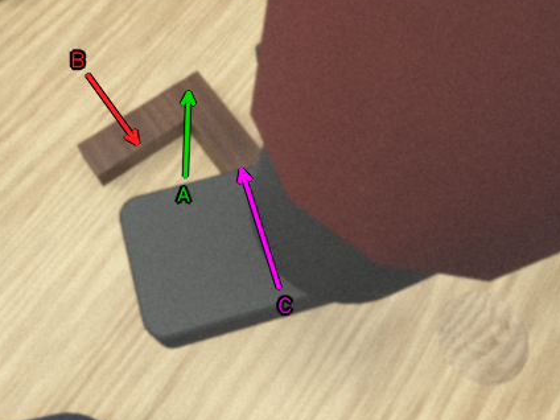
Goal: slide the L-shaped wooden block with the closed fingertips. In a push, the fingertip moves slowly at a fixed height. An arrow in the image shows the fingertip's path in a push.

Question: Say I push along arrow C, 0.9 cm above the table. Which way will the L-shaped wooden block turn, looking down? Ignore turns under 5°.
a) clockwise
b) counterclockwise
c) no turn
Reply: b
